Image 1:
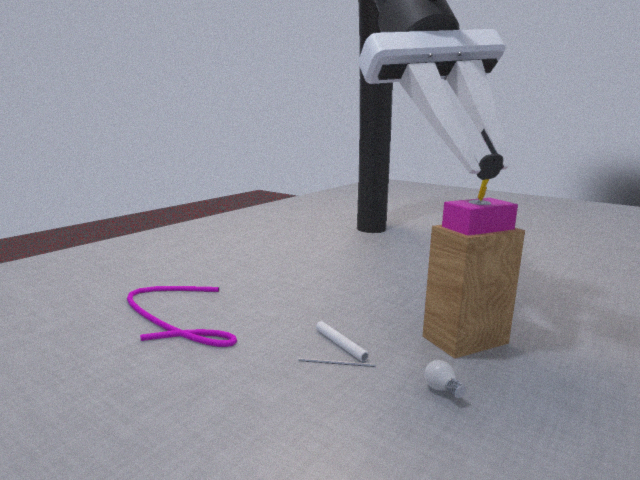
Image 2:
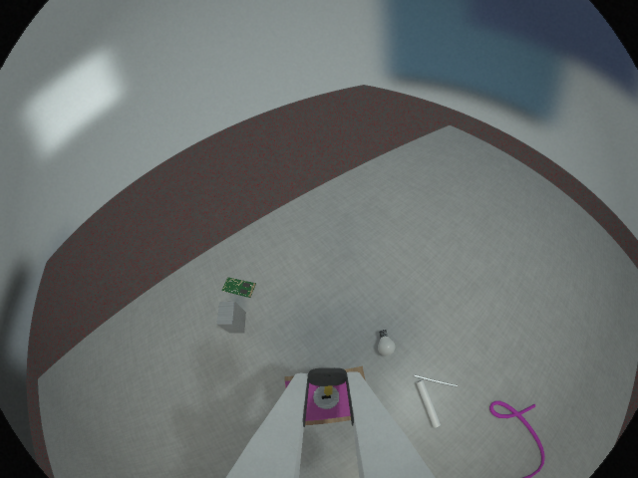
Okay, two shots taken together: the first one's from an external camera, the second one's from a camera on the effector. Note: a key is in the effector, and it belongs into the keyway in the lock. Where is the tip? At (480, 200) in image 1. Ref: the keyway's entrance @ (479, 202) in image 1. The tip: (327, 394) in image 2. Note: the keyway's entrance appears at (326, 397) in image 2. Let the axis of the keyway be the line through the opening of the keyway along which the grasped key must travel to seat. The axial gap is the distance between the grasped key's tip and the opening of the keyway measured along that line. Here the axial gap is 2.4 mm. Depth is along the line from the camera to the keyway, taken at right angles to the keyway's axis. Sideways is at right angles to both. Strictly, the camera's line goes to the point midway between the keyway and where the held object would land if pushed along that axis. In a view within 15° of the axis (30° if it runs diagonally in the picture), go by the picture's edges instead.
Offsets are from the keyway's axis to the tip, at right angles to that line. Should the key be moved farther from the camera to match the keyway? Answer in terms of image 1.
Yes

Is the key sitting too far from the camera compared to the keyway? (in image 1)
No

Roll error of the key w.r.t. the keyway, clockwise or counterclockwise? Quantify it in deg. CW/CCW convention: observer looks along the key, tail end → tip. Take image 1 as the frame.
Unclear from this view: somewhere between 20° clockwise and 9° counterclockwise. A closer look or another angle would help.

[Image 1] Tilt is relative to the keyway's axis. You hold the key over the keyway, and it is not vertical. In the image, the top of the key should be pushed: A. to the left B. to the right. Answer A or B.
A

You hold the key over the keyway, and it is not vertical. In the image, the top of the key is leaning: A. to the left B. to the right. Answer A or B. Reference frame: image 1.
B

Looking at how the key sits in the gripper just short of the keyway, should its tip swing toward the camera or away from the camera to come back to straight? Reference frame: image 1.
Its tip should swing 18° toward the camera.

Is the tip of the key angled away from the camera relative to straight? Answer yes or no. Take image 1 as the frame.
yes
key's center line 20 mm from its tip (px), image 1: (485, 181)
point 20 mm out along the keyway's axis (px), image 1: (482, 181)
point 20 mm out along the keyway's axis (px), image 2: (323, 397)
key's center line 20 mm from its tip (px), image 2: (327, 385)
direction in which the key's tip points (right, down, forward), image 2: [0.04, 0.85, 0.52]
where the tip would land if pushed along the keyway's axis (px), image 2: (328, 394)
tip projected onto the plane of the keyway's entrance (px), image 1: (480, 202)
